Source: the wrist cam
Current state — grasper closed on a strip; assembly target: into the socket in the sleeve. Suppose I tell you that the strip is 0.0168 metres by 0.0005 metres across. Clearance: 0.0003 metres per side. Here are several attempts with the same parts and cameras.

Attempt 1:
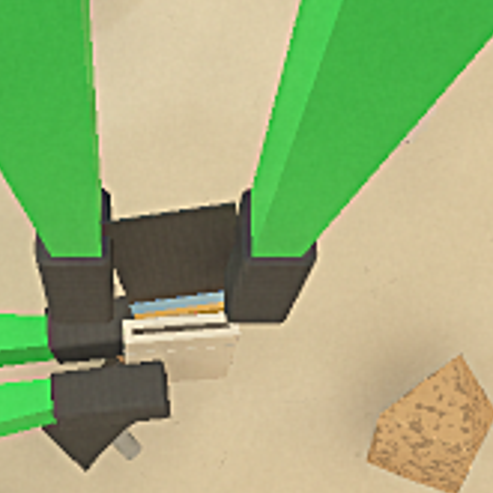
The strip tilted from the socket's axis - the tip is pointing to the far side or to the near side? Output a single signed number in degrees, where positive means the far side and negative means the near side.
10

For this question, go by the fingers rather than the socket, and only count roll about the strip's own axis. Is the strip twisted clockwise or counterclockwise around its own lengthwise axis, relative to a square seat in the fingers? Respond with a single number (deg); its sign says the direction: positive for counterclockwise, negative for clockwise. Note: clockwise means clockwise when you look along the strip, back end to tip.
7

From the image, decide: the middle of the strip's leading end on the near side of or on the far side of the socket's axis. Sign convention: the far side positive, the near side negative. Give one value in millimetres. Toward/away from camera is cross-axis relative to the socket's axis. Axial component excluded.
0.0

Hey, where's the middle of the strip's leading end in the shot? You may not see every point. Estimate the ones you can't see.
[183, 312]

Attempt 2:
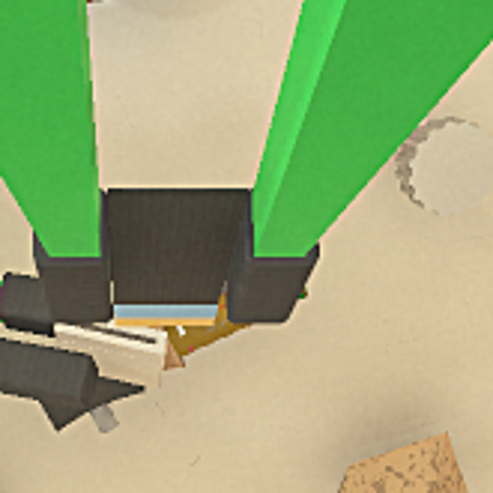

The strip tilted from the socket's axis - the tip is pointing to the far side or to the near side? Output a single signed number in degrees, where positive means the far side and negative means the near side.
0

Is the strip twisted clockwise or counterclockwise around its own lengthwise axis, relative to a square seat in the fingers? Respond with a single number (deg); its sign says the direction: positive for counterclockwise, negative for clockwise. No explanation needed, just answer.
0

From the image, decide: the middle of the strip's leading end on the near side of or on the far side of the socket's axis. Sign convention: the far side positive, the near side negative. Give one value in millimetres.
-3.2

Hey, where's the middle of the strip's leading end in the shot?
[164, 325]

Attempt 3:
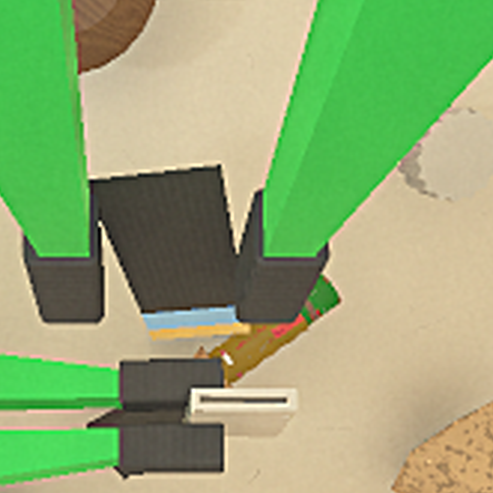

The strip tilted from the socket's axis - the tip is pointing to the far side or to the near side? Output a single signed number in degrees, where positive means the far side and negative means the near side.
-1

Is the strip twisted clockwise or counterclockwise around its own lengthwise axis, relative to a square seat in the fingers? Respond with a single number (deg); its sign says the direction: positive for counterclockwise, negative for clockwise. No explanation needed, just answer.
-1

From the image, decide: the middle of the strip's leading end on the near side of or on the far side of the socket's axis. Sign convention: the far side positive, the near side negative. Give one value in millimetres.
1.6

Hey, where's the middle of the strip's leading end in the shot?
[200, 334]

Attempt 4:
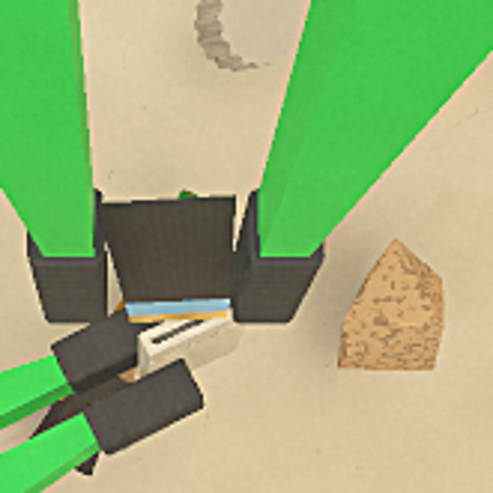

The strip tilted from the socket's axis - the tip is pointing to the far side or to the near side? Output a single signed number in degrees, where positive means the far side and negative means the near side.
4

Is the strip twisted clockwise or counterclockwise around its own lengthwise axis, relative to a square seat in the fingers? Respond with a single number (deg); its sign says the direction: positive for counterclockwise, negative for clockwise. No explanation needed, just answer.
1

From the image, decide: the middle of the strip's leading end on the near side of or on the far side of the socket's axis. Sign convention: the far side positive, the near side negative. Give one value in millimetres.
-2.6

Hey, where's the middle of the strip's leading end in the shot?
[179, 319]

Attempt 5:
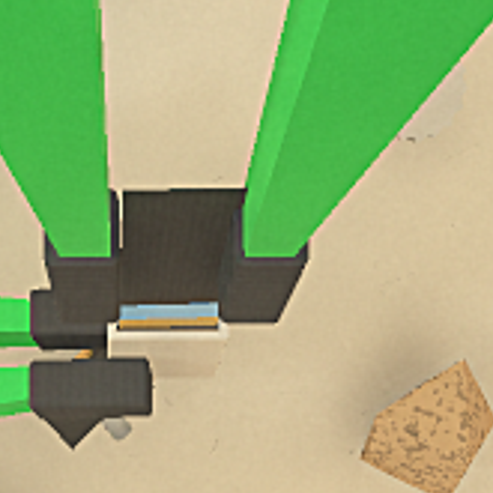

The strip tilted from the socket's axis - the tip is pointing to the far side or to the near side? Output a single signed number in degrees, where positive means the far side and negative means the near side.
0

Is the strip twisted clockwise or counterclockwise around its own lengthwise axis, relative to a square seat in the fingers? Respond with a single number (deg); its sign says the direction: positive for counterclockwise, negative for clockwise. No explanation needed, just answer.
2

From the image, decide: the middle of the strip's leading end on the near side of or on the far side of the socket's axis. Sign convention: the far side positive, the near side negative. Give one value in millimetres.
0.1

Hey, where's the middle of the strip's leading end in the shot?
[168, 325]
